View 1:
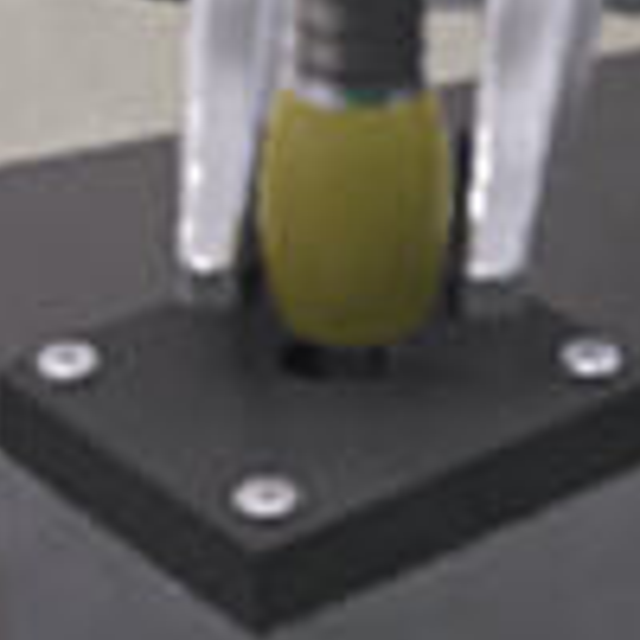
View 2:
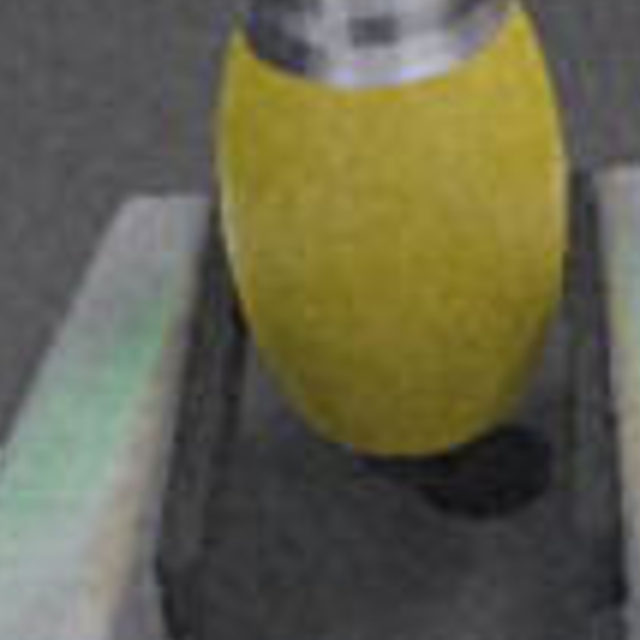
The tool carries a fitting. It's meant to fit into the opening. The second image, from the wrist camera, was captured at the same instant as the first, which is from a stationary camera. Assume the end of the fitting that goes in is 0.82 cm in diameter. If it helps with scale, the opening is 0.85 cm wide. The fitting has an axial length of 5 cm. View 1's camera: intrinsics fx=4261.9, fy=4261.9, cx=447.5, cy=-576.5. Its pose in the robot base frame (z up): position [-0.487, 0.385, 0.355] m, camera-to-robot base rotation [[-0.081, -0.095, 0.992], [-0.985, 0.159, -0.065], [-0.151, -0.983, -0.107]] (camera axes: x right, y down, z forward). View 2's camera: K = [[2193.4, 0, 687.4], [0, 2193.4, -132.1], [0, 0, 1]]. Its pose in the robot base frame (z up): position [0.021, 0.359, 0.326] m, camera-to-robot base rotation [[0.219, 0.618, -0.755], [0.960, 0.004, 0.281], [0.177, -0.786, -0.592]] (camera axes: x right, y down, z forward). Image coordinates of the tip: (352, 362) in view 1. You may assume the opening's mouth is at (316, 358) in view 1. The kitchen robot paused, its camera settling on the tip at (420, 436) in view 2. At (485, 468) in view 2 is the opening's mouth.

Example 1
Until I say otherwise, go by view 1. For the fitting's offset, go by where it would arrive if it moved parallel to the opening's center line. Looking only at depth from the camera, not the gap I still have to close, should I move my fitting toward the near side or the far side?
Toward the far side.

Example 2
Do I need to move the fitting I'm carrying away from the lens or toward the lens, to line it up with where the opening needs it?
I need to move it away from the lens.

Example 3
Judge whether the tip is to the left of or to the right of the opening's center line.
right

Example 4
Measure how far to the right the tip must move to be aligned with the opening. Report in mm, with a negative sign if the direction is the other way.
-4

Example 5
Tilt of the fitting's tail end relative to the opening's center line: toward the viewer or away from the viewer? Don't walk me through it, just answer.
away

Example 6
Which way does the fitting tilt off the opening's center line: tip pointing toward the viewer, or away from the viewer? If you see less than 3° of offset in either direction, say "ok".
ok
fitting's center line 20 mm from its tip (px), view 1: (355, 182)
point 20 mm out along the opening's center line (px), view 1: (315, 183)
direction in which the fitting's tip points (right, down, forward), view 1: [-0.02, 0.97, 0.26]
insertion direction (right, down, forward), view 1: [-0.01, 0.95, 0.30]
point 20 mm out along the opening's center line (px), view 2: (467, 198)
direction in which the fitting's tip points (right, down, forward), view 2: [0.01, 0.87, 0.49]
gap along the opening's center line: 1 mm
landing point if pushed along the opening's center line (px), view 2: (421, 447)
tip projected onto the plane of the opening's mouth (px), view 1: (352, 370)

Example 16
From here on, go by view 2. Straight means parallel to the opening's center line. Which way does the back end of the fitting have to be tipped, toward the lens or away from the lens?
Away from the lens

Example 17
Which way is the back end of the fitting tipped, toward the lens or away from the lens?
Toward the lens

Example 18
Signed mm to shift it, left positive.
-4 mm

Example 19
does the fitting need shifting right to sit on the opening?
yes
